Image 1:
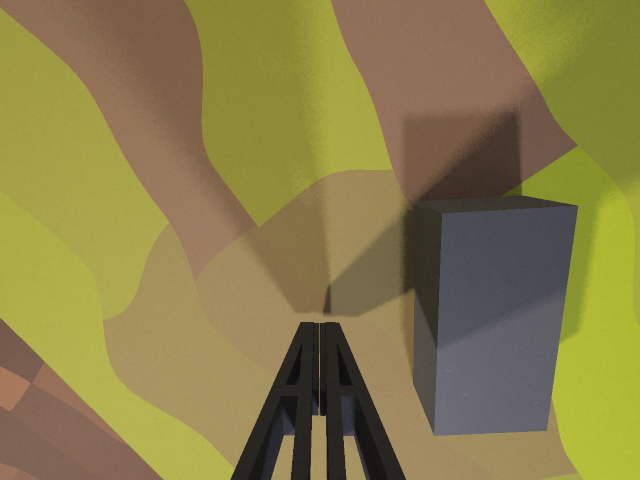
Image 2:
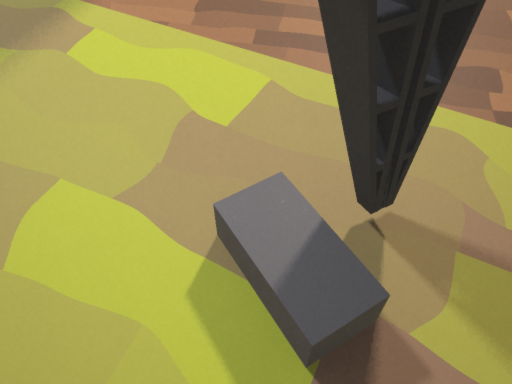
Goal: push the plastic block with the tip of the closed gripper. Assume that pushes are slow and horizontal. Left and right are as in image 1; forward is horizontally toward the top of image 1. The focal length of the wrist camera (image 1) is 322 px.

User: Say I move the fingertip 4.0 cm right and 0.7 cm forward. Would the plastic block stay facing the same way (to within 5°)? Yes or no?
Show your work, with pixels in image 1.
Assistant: The push goes from (319, 334) to (451, 312).
In image 1, it goes mostly right.
The center of mass is at (479, 312). Projected to the push's height, it's at (474, 307).
The push's line passes through the center of mass.
Pushing right, through the center of mass, slides it with almost no turn.
Answer: Yes

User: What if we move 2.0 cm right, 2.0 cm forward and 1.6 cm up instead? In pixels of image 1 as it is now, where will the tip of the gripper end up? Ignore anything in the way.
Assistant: (402, 295)
